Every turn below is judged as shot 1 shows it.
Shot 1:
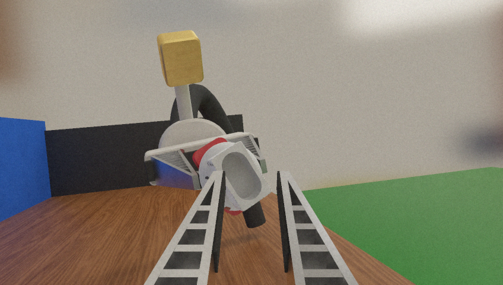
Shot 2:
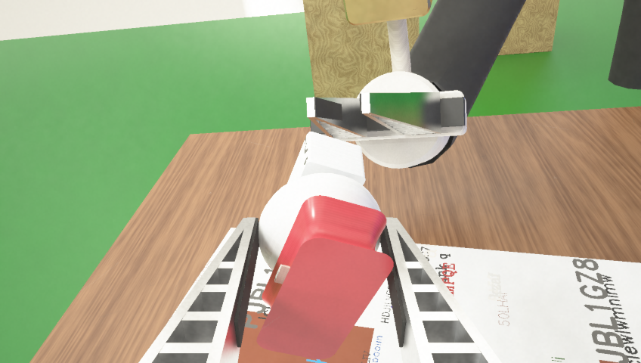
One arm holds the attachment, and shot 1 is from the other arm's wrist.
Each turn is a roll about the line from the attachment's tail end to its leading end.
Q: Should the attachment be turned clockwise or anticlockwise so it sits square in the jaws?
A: Clockwise

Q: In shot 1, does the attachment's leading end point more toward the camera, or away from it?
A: Toward

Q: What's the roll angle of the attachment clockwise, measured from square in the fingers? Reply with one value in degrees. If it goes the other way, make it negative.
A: -20
